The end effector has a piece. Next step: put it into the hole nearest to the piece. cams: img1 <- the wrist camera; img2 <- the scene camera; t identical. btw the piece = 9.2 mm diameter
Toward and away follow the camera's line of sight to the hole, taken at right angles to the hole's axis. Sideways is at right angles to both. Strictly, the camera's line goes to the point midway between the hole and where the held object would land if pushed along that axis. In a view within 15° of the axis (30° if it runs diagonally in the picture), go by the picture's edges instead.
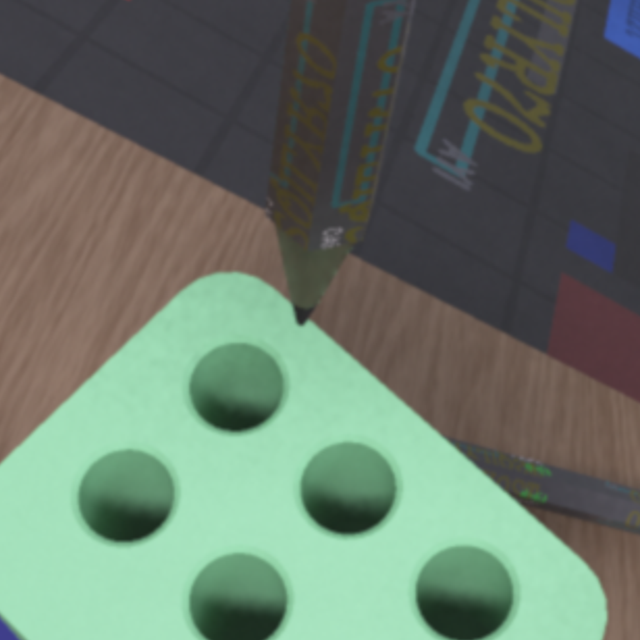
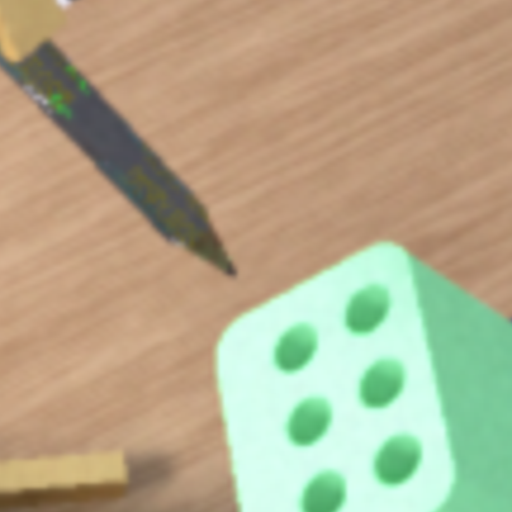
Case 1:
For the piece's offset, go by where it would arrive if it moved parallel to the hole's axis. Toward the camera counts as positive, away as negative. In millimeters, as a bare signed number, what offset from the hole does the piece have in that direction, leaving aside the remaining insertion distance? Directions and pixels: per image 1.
-3.0
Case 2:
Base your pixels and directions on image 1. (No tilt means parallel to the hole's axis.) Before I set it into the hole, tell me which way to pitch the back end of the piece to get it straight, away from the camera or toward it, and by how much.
Toward the camera by 8.4°
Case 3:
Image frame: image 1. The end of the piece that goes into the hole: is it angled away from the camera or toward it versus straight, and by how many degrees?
Toward the camera, 8.4°
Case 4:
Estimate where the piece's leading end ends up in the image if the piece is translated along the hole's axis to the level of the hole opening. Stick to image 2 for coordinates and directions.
(375, 363)
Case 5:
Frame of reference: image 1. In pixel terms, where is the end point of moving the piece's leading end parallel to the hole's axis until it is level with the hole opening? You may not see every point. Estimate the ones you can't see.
(317, 462)
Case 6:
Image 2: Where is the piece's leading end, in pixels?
(235, 276)
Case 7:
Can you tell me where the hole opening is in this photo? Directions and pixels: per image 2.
(380, 381)
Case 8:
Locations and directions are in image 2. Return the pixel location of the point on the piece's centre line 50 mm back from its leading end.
(103, 136)
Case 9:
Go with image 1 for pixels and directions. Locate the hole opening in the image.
(348, 486)
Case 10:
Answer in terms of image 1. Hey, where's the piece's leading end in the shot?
(301, 321)
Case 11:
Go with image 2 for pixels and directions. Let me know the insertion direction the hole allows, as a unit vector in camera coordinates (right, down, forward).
[0.73, 0.40, 0.56]
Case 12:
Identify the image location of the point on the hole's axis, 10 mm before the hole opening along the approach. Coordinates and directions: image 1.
(346, 459)
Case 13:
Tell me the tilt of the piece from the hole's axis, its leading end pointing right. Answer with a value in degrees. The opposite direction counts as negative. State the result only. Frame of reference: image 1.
-7.7
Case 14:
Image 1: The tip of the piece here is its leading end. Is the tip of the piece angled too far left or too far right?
Too far left
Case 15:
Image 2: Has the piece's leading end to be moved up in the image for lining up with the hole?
no
